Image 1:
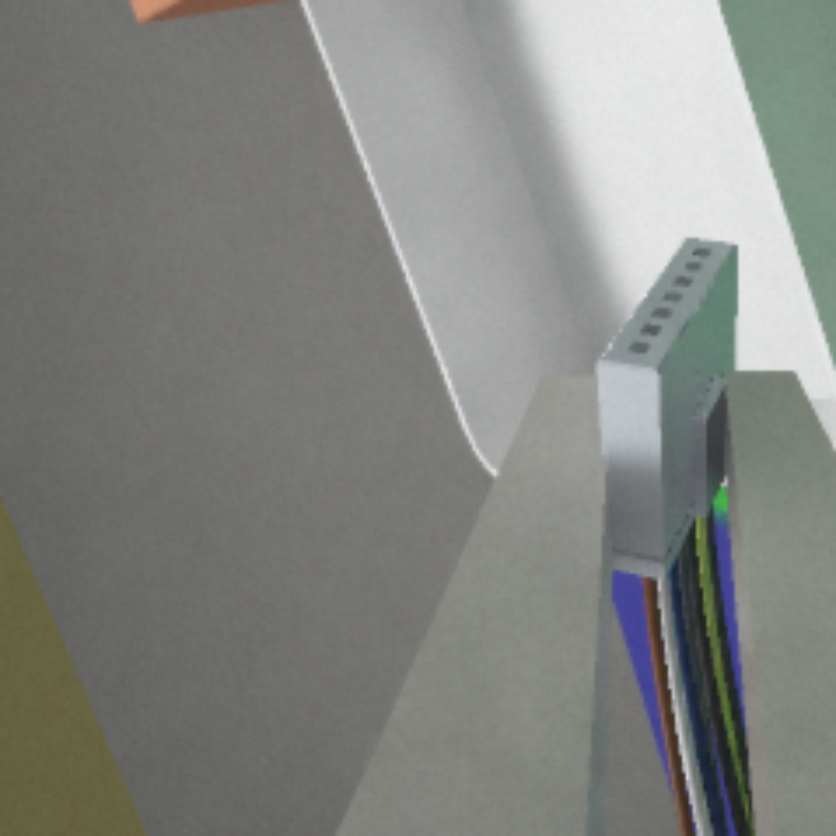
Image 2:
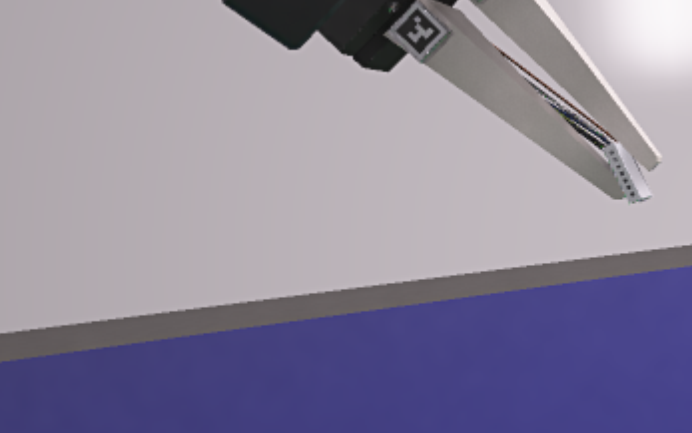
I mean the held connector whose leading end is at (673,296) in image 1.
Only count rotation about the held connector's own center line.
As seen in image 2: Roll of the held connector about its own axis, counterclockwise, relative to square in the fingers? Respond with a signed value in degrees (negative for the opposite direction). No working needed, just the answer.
-20
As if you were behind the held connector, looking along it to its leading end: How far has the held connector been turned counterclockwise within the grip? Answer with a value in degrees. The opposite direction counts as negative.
20
